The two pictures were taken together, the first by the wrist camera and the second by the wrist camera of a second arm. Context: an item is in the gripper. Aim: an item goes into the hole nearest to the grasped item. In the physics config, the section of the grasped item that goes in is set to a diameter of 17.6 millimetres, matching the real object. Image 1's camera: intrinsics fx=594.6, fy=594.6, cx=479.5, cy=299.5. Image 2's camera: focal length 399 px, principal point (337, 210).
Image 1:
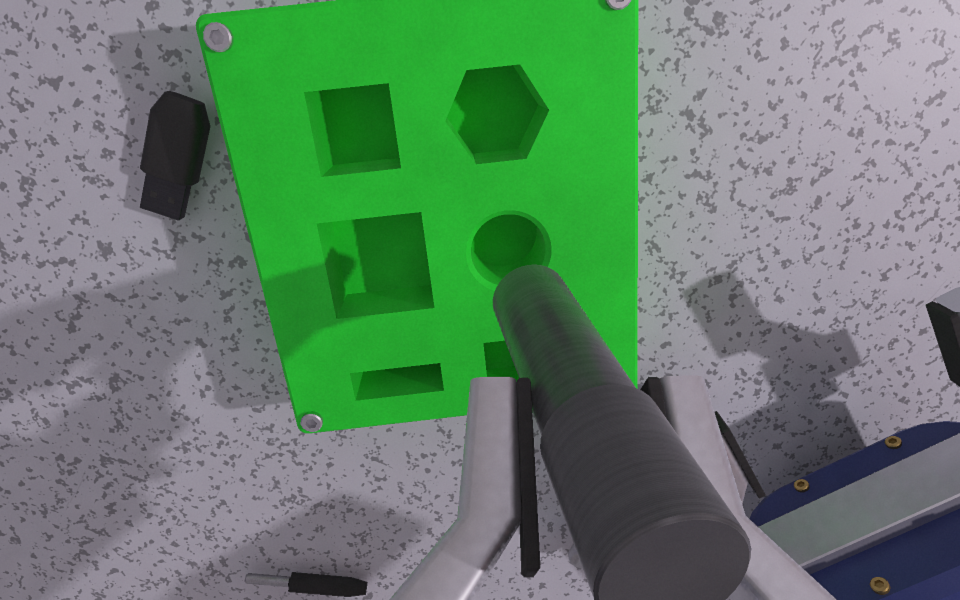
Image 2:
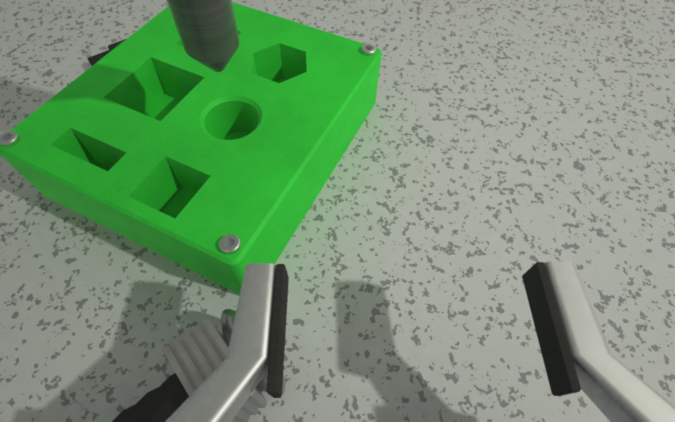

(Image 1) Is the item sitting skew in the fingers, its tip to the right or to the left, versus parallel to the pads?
Left

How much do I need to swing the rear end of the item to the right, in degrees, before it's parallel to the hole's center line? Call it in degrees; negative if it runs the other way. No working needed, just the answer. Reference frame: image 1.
-4

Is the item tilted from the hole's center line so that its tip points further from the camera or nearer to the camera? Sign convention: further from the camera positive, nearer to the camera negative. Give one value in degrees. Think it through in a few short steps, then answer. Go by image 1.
If it were straight, the item would be seen about 21° from end-on
It's seen about 28° from end-on
Its rear end leans 28 - 21 = 7° further from the camera, so its tip points nearer to the camera
Final answer: -7

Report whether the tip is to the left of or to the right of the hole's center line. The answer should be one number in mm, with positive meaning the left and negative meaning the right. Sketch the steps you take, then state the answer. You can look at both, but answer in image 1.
Tip at (520, 280), hole at (508, 252)
Gap along the axis ≈ 23.7 mm
Pushed straight in, it lands at (510, 251)
Its miss has a component of 1.6 px to the right
Scale that way ≈ 3.54 px/mm
Offset = 1.6 / 3.54 = 0.5 mm
Final answer: -0.5

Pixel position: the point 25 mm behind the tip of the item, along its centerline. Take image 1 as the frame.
(546, 330)

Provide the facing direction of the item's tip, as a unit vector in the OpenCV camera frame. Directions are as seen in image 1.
[-0.16, -0.45, 0.88]

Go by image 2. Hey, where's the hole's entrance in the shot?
(231, 116)

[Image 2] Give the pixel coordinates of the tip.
(218, 66)

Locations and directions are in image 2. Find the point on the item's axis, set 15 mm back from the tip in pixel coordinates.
(208, 30)

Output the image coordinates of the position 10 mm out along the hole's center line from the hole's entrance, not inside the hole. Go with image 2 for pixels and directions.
(225, 97)

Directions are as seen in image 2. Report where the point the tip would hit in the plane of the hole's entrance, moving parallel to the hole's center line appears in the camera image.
(232, 117)
